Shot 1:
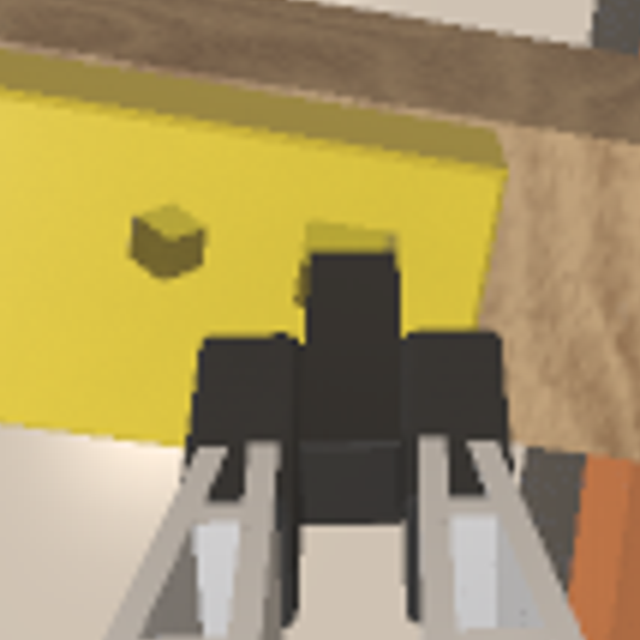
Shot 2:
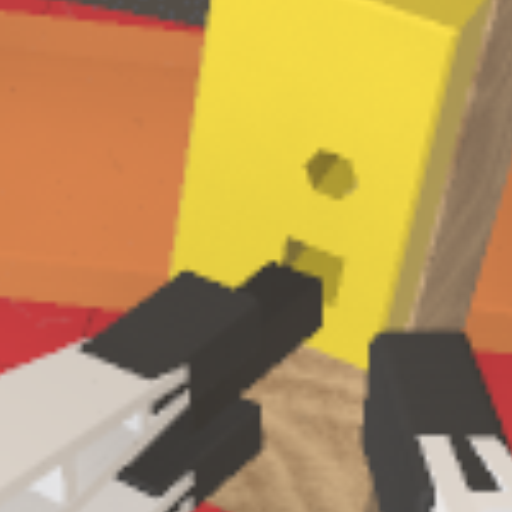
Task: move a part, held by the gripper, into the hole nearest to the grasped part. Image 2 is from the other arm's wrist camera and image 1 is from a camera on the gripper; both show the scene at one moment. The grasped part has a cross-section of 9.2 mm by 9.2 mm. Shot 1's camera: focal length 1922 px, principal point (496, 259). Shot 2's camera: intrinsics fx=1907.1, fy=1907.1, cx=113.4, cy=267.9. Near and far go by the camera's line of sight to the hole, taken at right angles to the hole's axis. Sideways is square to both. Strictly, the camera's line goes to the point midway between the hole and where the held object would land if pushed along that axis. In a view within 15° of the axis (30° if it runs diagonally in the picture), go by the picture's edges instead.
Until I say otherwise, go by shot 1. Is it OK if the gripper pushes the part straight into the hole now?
No. Swing the part's back end 3 degrees to the right and 11 degrees toward the viewer, pivoting on its tip. Roll it 11 degrees clockwise, as seen from its back end. Shift the part 0.9 mm to the left. Then guide it straight in.
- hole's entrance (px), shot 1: (345, 269)
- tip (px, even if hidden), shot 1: (355, 286)
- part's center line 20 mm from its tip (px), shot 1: (353, 397)
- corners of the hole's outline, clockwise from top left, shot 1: (307, 218), (399, 233), (383, 318), (292, 305)
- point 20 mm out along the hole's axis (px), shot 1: (349, 342)
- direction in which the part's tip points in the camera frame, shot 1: [-0.05, -0.52, 0.86]
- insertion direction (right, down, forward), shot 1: [-0.09, -0.34, 0.93]
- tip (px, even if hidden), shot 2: (297, 293)
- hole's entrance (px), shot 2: (310, 272)
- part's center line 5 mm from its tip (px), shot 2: (279, 308)
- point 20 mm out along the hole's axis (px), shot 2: (257, 343)
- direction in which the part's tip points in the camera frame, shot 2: [0.63, -0.45, 0.63]
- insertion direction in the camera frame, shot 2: [0.47, -0.53, 0.71]
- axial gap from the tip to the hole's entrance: 4.8 mm
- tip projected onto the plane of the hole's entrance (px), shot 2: (310, 276)
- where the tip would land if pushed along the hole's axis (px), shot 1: (354, 270)
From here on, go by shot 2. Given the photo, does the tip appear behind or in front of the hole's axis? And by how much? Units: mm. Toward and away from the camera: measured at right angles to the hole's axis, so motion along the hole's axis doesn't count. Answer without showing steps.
0.8 mm behind
